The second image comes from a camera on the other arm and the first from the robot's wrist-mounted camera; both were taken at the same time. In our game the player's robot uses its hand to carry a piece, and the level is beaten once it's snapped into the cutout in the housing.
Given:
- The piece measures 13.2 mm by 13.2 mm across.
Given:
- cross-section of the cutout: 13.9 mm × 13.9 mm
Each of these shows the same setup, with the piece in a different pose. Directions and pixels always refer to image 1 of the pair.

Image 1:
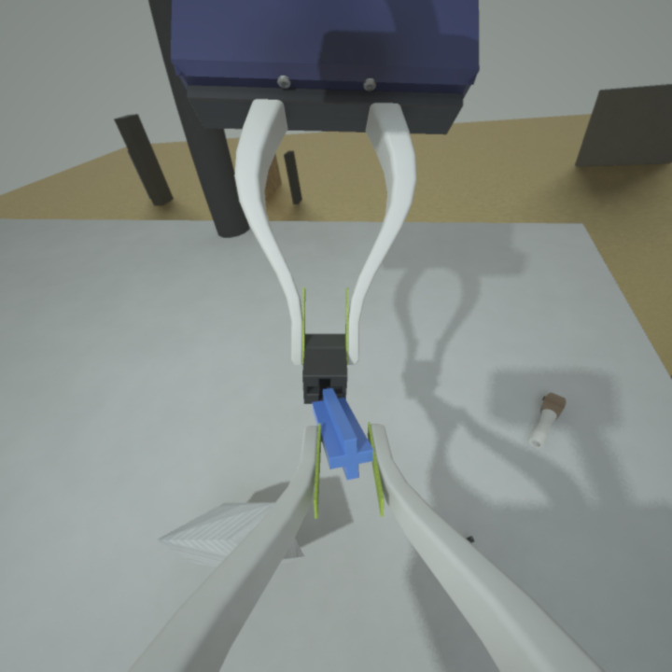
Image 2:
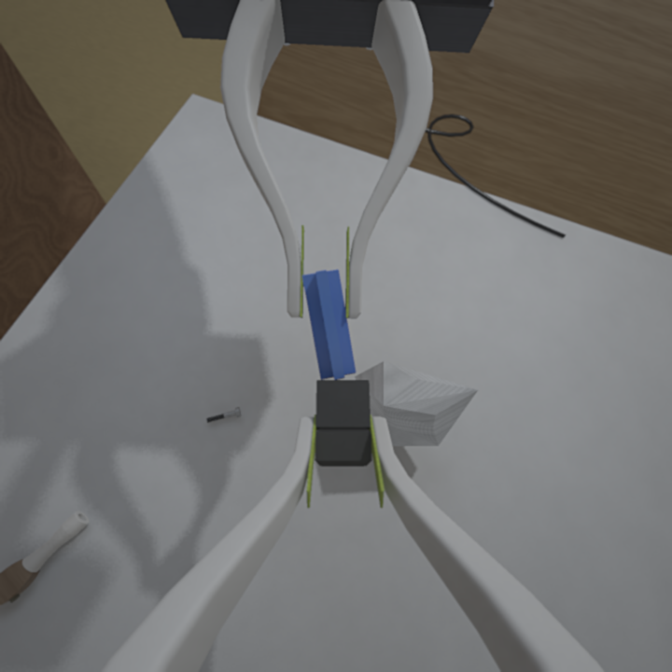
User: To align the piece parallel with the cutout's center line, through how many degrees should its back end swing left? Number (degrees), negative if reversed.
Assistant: 10
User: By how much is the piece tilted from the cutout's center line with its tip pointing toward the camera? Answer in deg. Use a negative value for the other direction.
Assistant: -26
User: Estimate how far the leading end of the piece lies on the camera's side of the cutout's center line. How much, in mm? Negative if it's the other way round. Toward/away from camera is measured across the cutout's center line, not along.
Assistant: -2.8
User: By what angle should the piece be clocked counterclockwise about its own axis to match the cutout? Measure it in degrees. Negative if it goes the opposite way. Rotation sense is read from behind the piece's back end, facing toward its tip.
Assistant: -3
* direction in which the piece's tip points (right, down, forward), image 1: [-0.20, -0.24, 0.95]
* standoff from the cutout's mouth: 4.3 mm

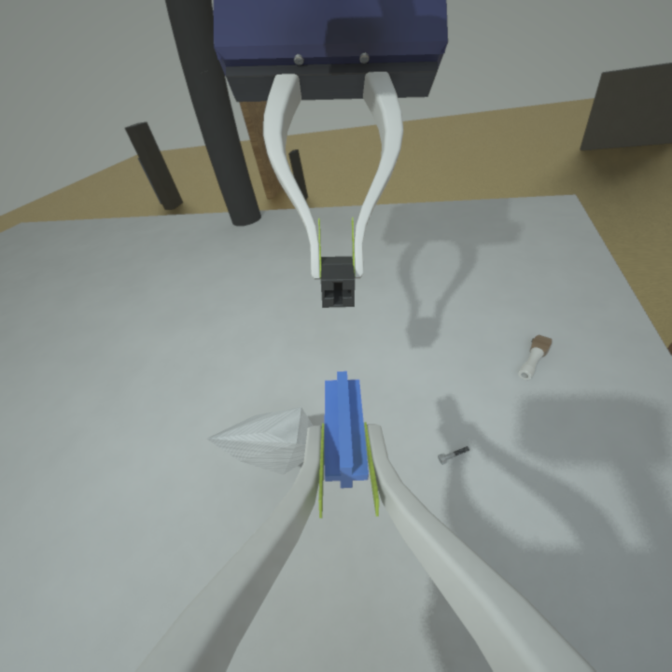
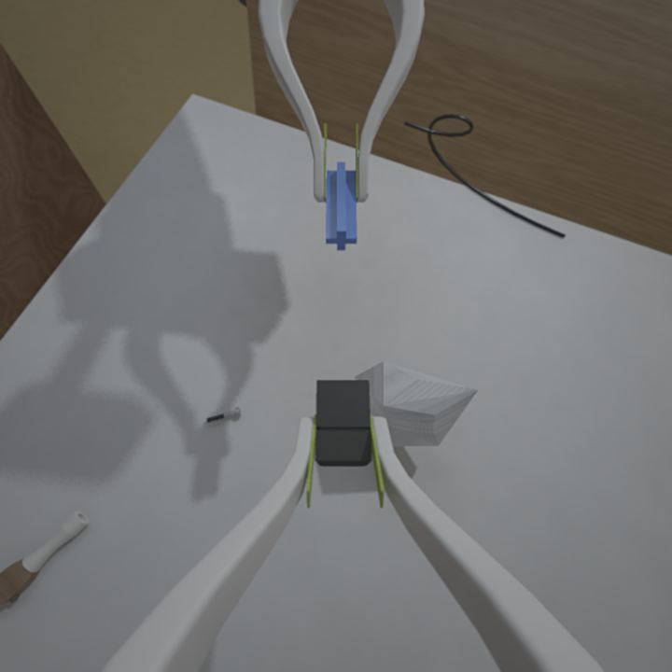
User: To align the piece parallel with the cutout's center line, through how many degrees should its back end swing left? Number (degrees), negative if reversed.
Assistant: 0
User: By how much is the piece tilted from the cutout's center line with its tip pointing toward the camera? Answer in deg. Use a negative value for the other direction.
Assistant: 0
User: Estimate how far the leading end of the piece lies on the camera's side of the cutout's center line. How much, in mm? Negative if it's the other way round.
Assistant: 0.0
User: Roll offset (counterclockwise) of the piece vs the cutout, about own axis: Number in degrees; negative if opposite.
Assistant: 0
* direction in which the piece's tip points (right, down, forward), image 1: [-0.02, -0.65, 0.76]
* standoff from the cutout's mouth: 61.4 mm

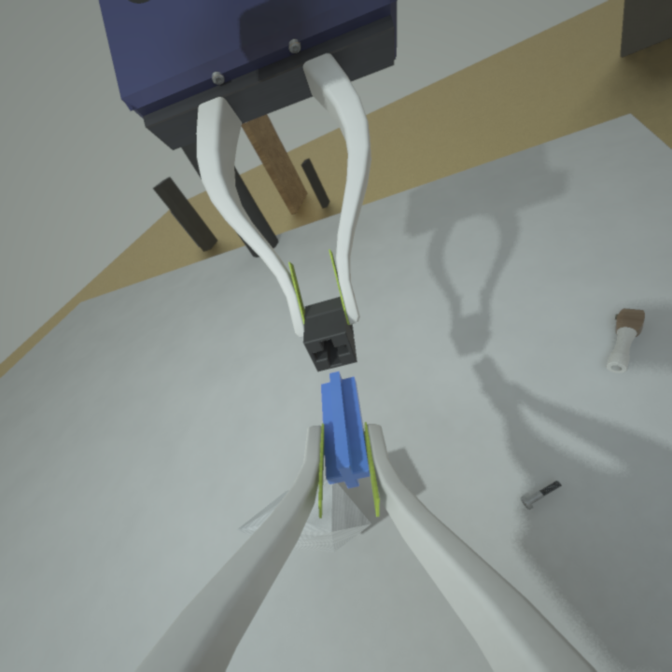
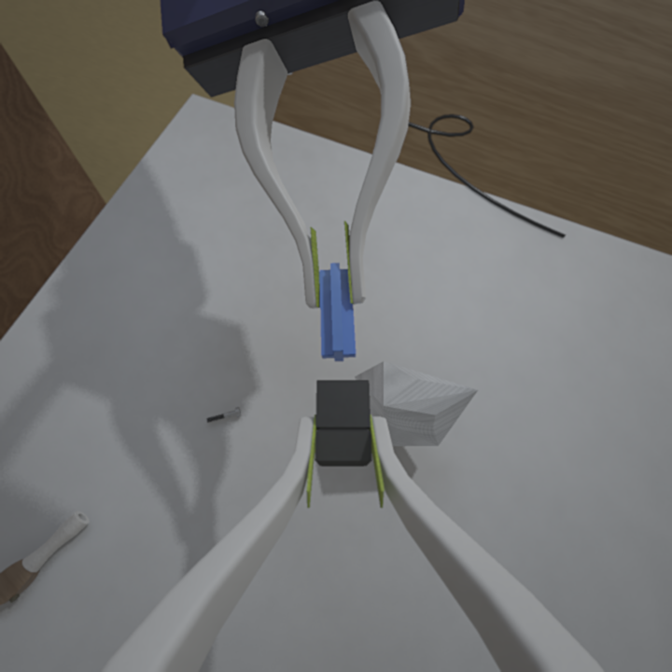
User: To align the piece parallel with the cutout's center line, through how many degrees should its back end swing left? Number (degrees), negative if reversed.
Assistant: 2
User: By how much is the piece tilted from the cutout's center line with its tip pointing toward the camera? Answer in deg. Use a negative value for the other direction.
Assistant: 0
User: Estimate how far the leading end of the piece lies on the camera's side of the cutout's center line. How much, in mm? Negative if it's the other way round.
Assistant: -4.2
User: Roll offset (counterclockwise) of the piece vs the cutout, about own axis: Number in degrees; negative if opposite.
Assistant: -2
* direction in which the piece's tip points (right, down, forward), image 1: [-0.07, -0.64, 0.76]
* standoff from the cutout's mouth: 12.2 mm
